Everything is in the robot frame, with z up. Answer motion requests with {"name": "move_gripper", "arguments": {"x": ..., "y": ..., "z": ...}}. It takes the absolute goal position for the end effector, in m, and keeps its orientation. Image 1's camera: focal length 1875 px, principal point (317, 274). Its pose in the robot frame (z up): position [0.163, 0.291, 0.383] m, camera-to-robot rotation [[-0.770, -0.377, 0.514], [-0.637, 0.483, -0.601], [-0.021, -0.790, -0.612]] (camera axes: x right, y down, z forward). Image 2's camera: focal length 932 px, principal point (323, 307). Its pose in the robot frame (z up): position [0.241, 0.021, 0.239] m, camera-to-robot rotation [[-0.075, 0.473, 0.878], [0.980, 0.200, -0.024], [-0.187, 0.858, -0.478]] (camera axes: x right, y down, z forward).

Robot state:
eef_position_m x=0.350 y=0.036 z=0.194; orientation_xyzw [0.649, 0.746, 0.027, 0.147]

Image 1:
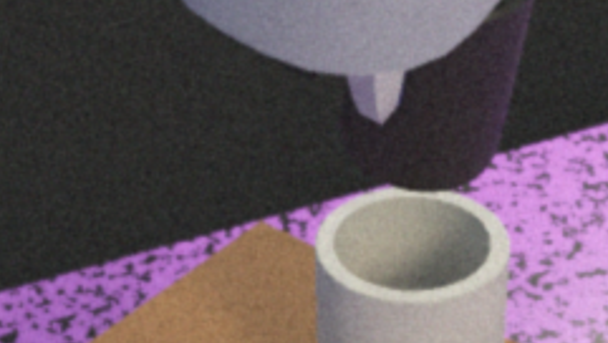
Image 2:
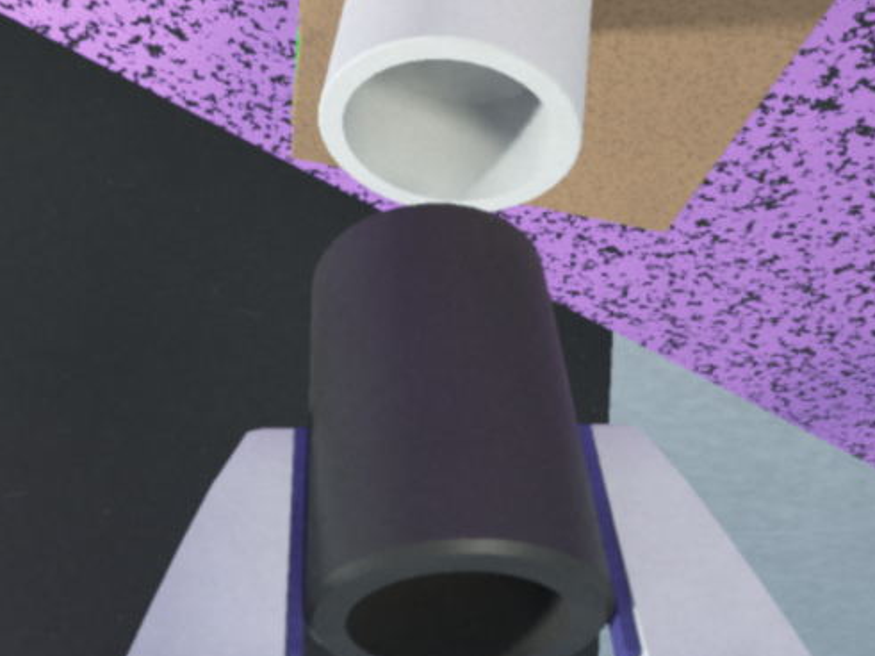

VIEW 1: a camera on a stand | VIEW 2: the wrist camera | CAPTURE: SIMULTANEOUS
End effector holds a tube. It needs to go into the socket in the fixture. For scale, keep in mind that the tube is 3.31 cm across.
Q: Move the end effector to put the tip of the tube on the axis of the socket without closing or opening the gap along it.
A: {"name": "move_gripper", "arguments": {"x": 0.352, "y": 0.035, "z": 0.194}}

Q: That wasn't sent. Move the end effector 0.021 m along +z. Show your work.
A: Now at x=0.350 y=0.036 z=0.194
Move by x=0.000 y=0.000 z=0.021
x: 0.350 + 0.000 = 0.350
y: 0.036 + 0.000 = 0.036
z: 0.194 + 0.021 = 0.215
Answer: {"name": "move_gripper", "arguments": {"x": 0.350, "y": 0.036, "z": 0.215}}
